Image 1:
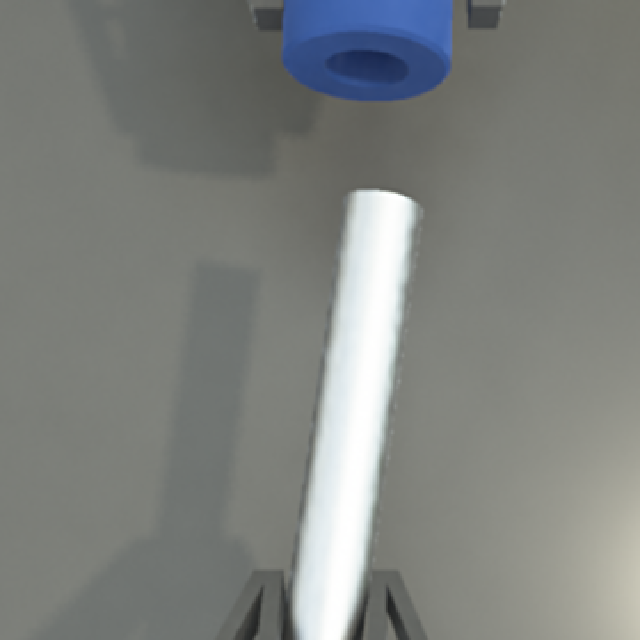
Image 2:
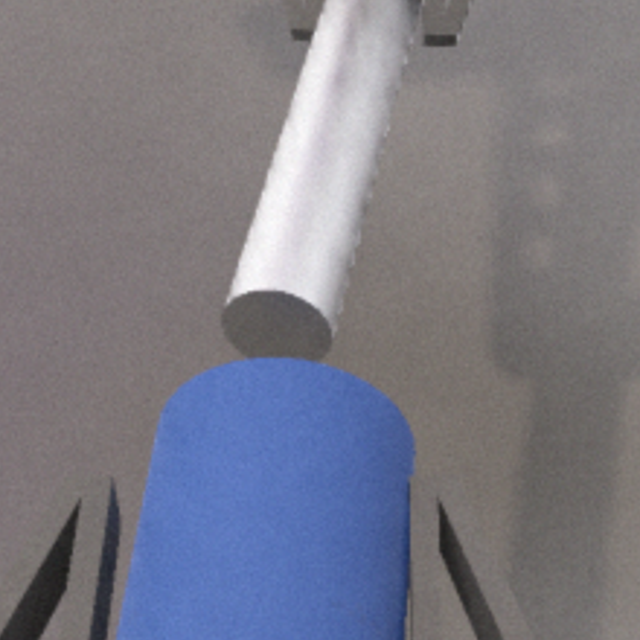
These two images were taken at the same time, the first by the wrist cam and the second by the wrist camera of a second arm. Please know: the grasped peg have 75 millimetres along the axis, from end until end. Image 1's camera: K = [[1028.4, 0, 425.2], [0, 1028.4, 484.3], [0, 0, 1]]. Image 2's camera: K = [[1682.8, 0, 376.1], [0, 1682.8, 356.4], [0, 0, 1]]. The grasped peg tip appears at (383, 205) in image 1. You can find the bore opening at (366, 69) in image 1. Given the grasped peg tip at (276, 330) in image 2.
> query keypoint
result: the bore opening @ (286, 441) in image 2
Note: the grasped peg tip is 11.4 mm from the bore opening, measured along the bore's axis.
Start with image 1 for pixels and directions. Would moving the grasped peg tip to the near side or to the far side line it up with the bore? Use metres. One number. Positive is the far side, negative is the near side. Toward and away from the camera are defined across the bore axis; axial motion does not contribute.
-0.002

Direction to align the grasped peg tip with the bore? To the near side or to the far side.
near side

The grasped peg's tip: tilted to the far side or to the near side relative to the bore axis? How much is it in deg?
0°

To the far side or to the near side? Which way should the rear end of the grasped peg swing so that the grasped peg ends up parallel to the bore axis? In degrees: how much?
0°

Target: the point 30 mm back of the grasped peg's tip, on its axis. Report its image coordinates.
(336, 532)

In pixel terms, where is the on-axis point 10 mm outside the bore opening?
(363, 180)

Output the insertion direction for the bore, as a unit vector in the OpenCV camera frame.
[0.03, -1.00, 0.04]

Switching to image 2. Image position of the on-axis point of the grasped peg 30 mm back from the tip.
(359, 49)

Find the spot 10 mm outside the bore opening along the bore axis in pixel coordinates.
(301, 319)

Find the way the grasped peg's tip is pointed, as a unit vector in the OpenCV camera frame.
[-0.17, 0.72, -0.67]

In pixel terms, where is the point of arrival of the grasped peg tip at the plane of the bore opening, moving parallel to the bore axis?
(257, 467)

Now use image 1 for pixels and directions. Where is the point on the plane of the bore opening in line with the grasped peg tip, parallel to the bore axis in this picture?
(386, 81)

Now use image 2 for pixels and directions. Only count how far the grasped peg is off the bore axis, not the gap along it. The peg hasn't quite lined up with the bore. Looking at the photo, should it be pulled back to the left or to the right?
It should be pulled back to the right.

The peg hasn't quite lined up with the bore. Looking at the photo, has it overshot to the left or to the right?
It has overshot to the left.

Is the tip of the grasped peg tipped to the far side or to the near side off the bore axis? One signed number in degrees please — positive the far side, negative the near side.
1

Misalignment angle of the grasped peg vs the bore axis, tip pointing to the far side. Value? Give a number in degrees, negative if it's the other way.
1
